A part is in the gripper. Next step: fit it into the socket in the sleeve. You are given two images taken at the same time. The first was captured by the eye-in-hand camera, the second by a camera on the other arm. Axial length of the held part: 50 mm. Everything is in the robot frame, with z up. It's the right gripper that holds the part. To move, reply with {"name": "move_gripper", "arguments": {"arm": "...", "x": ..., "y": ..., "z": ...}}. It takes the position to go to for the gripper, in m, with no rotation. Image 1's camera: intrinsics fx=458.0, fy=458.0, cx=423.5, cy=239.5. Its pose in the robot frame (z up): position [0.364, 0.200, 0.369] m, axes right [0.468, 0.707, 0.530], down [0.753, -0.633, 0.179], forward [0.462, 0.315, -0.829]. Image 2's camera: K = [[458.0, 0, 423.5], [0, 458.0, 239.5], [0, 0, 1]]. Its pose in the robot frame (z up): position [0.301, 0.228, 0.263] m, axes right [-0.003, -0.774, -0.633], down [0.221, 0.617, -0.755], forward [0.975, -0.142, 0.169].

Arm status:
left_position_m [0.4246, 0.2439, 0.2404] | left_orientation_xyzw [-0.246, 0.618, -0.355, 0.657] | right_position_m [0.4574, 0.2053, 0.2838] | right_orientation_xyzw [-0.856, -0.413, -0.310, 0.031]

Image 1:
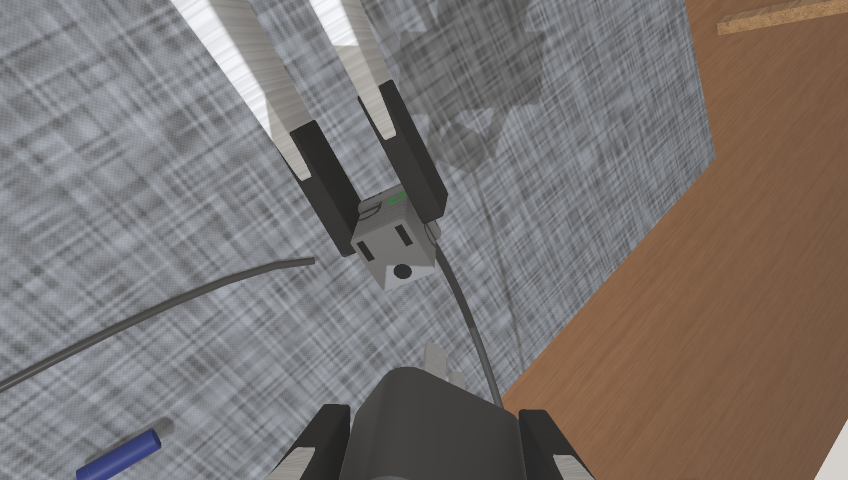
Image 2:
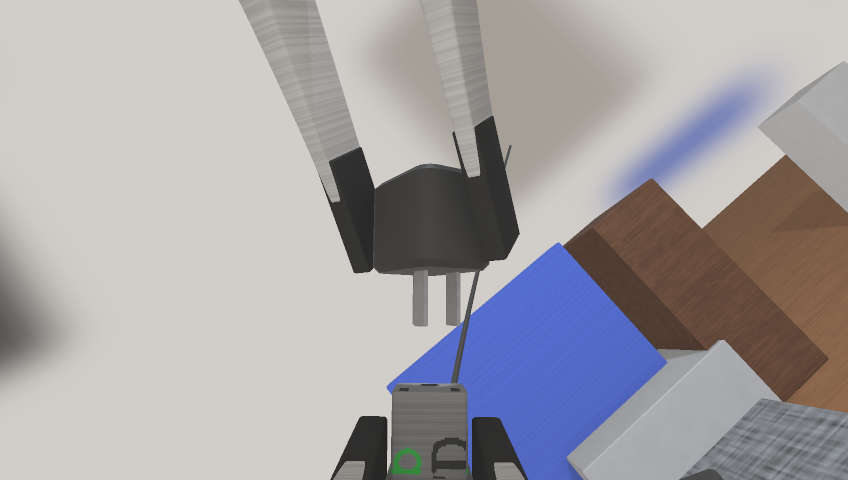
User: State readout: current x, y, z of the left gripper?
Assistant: [0.4246, 0.2439, 0.2404]

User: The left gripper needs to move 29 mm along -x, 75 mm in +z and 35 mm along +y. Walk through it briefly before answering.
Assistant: Now at [0.4246, 0.2439, 0.2404]
Move by [-0.0290, 0.0350, 0.0750]
x: 0.4246 - 0.0290 = 0.3956
y: 0.2439 + 0.0350 = 0.2789
z: 0.2404 + 0.0750 = 0.3154
=> {"name": "move_gripper", "arguments": {"arm": "left", "x": 0.3956, "y": 0.2789, "z": 0.3154}}
